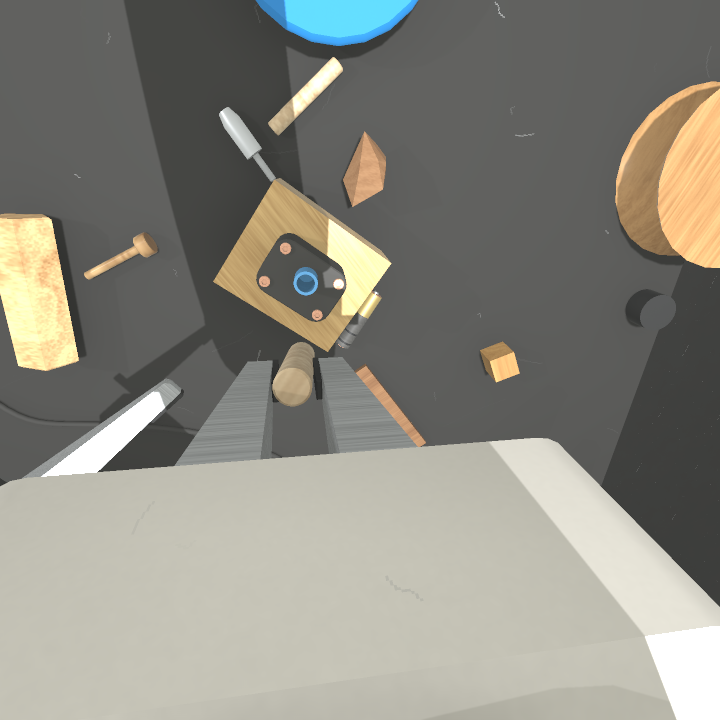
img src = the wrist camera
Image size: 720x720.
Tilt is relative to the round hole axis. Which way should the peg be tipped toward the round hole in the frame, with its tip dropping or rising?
rising
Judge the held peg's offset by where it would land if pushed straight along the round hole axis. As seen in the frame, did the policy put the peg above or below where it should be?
Below
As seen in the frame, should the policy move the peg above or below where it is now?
Above
